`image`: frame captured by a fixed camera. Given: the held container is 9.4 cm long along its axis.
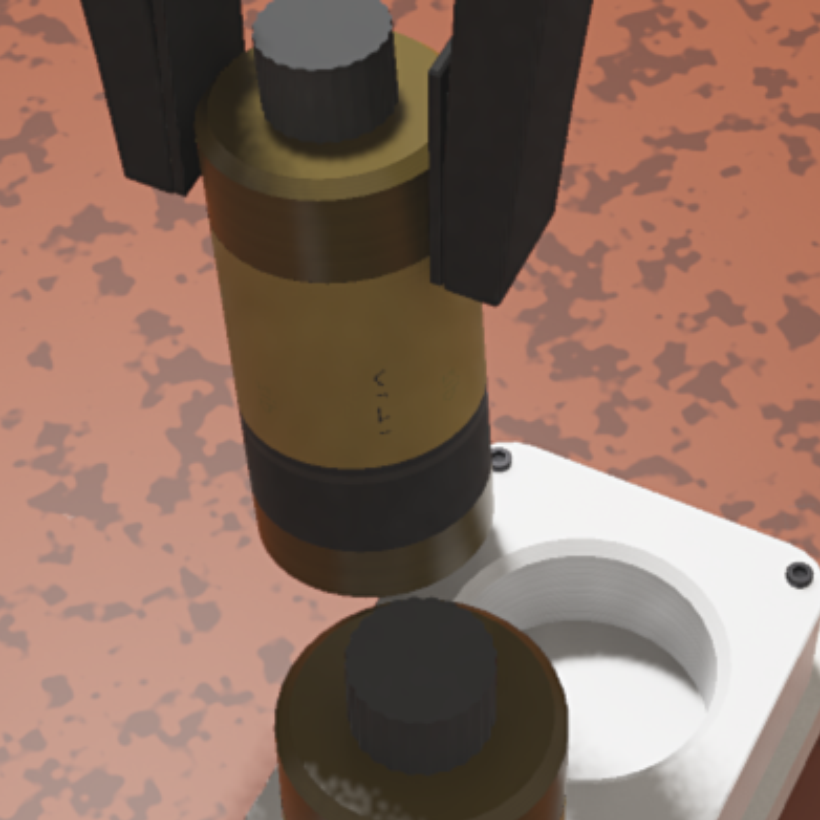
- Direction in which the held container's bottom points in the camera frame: [0.07, 0.67, 0.74]
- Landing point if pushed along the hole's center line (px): (377, 539)
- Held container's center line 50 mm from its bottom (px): (349, 277)
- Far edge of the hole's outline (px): (582, 548)
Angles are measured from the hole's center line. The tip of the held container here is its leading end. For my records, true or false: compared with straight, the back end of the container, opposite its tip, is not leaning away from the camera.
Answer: False
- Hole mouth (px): (583, 657)
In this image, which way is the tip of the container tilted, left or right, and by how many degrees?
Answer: Right, 3 degrees
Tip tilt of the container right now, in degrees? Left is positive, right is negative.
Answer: -3°
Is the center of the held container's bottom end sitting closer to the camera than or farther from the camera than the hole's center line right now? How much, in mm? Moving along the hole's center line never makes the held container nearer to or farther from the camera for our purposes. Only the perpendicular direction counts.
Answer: Farther, 22 mm
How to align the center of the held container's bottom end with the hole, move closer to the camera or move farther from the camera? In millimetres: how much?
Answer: Closer, 22 mm
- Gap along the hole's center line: 6 mm
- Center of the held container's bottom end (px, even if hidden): (376, 517)
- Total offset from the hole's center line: 39 mm
